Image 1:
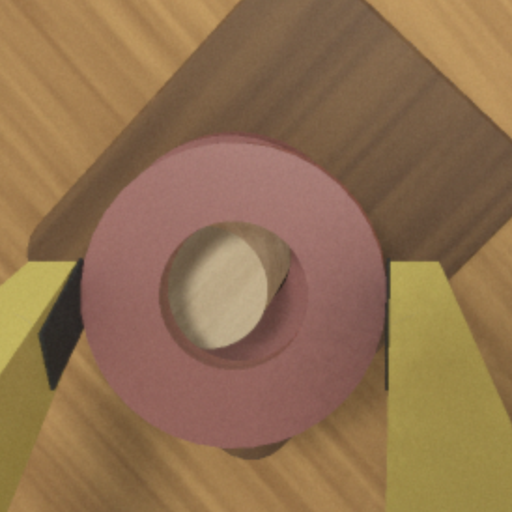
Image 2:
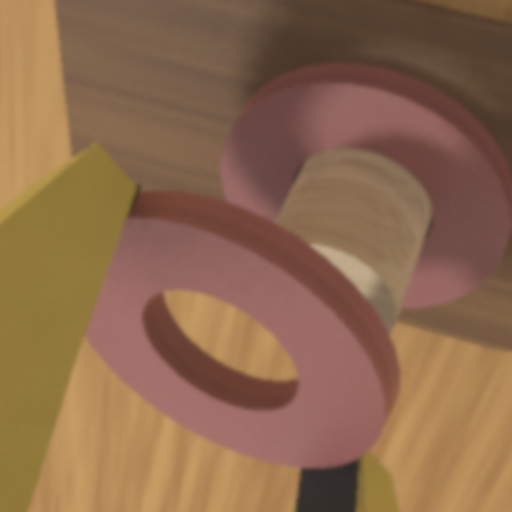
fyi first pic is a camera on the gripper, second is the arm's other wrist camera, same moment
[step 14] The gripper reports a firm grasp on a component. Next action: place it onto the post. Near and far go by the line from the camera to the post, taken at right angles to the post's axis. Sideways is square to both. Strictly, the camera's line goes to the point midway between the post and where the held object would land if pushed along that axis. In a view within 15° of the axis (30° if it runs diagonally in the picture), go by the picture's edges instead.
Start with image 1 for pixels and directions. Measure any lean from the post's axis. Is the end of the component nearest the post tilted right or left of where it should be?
left

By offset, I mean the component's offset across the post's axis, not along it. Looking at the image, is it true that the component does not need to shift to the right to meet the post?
Yes

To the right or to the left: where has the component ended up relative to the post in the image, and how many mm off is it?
To the right, 8 mm

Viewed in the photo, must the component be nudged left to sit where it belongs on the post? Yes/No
Yes

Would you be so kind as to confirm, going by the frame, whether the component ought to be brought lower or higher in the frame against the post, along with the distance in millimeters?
Lower, 3 mm

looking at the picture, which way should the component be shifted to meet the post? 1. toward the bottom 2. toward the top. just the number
1

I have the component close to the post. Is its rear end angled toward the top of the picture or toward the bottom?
Top
